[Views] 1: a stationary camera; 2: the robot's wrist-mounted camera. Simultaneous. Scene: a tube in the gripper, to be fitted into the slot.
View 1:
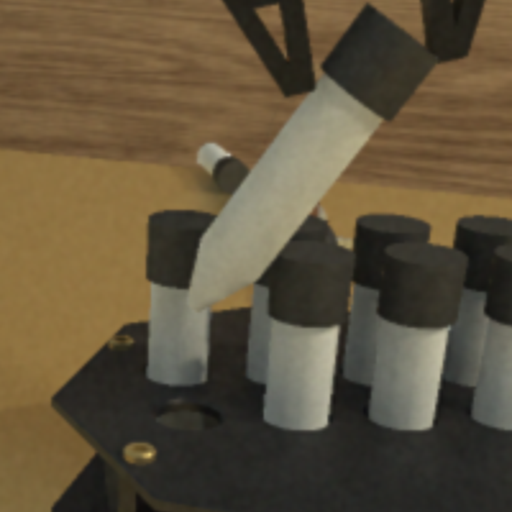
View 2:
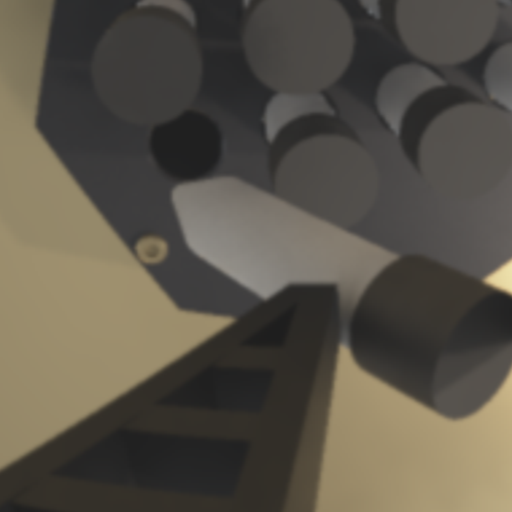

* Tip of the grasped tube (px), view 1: [193, 306]
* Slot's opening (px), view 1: [188, 413]
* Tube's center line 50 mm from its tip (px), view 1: [377, 64]
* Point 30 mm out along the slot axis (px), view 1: [198, 257]
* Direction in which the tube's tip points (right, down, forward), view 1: [-0.56, 0.71, 0.43]
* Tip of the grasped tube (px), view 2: [180, 194]
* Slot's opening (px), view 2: [185, 146]
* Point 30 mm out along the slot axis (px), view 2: [181, 211]
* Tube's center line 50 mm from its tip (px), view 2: [435, 334]
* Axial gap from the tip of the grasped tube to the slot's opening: 21 mm
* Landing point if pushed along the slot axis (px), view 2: [183, 150]
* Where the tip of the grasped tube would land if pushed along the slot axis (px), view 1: [186, 415]
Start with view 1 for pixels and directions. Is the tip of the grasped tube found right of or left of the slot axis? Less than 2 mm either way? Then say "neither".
neither
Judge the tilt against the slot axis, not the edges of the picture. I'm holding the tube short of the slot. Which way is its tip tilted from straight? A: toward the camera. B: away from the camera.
B
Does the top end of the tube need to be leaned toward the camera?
No
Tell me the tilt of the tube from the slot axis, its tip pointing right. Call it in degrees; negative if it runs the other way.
-32
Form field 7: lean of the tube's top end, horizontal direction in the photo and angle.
Right, 32°
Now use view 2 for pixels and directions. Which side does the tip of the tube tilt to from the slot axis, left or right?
Left
